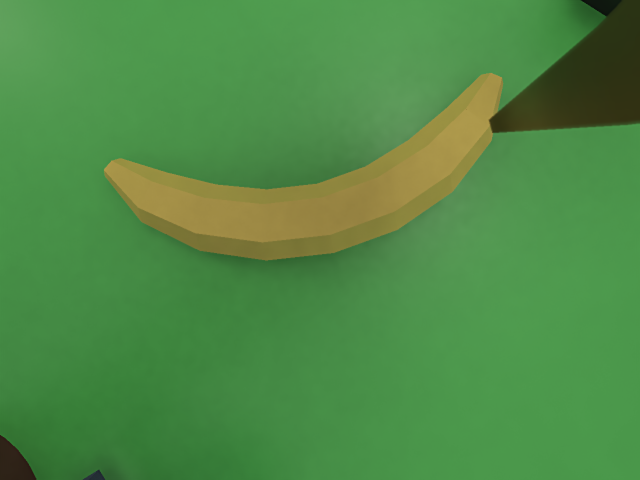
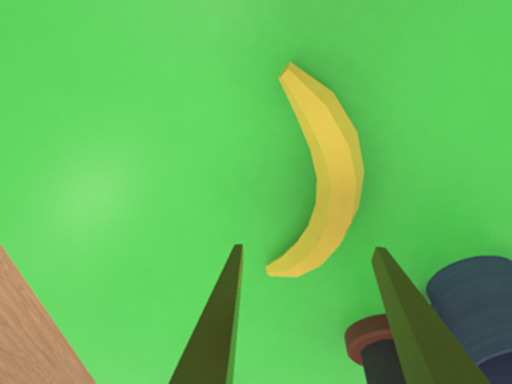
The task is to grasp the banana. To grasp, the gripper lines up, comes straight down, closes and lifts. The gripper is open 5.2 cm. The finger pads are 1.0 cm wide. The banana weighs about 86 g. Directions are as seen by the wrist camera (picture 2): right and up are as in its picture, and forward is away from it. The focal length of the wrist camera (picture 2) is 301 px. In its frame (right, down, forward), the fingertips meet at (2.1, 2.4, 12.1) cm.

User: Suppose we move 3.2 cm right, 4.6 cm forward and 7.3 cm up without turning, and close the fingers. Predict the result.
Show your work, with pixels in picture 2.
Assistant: Open fingertips: (304, 103) and (399, 103)
Their height above the table: 1.6 cm
Way in: a finger hits the banana at (304, 112).
Answer: A finger hits the banana on the way in.
